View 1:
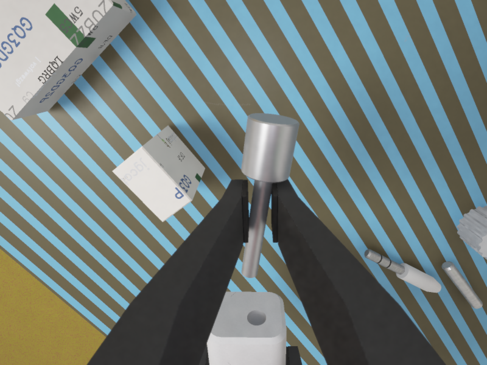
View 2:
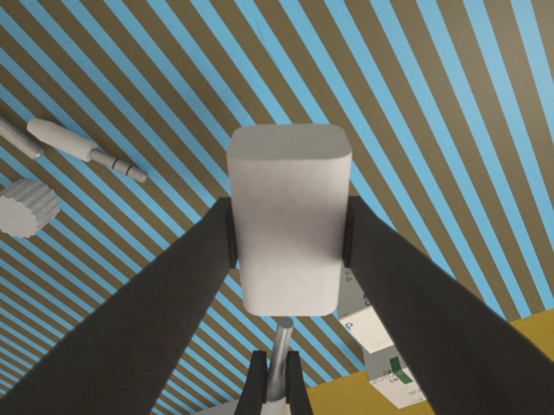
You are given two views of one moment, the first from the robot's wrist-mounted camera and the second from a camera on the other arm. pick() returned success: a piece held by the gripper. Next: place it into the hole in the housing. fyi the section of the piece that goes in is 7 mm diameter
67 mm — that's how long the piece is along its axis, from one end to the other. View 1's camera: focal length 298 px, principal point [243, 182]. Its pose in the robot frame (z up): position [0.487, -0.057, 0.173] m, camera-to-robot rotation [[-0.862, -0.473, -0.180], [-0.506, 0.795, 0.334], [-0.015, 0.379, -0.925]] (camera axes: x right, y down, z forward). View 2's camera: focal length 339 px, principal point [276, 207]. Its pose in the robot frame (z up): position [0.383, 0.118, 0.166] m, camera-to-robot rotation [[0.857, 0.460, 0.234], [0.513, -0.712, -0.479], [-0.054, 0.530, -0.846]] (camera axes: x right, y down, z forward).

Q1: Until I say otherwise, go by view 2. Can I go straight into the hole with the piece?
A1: No. Swing the piece's tail end 9° right, pivoting on its leading end. Move the piece 0.29 cm left and 0.42 cm toward the camera. Then slide it straight in.

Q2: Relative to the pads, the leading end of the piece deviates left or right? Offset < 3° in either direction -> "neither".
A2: Right
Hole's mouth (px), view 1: [256, 317]
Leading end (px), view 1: [249, 272]
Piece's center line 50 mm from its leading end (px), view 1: [266, 164]
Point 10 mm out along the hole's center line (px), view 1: [256, 300]
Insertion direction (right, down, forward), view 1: [0.04, 0.92, 0.38]
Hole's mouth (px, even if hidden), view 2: [277, 294]
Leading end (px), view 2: [285, 322]
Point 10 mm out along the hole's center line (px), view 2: [278, 312]
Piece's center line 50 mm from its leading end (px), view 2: [271, 388]
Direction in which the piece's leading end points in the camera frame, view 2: [0.13, -0.85, -0.52]
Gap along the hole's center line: 2.13 cm
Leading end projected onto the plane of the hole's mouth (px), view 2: [285, 286]
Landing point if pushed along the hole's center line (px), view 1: [250, 309]
